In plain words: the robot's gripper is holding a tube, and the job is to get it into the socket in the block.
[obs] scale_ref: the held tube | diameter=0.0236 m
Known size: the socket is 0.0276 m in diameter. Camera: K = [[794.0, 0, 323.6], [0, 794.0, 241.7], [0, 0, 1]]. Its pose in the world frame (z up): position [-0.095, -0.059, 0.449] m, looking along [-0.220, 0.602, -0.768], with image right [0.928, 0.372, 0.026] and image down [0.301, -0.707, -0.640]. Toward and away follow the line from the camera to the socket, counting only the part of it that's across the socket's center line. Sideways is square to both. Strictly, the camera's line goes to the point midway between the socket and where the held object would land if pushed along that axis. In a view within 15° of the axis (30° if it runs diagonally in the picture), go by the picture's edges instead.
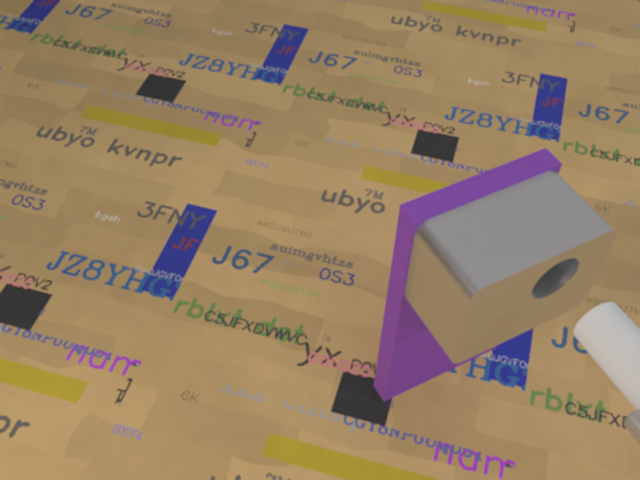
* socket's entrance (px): (555, 278)
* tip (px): (595, 320)
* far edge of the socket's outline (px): (562, 286)
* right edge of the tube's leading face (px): (616, 304)
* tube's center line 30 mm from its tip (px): (638, 370)
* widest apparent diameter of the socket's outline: 58 px
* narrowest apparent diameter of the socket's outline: 22 px
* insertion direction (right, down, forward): [-0.47, -0.69, 0.56]
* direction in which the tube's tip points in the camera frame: [-0.40, -0.65, 0.65]
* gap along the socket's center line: 28 mm
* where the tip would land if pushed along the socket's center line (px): (556, 276)
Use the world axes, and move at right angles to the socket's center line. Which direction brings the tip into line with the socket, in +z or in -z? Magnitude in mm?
-z, 2 mm
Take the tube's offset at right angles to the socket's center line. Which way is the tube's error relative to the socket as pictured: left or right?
Right
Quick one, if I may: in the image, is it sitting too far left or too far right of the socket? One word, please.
right
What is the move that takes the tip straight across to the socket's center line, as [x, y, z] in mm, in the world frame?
[0.0, 0.0, -1.6]
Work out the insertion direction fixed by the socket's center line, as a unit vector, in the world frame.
[-0.77, 0.64, 0.00]
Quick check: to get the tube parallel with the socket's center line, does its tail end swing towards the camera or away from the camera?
away
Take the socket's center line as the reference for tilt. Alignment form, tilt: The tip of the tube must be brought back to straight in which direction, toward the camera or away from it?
The tip must be brought back 7° toward the camera.
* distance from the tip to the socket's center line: 2 mm
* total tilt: 7°
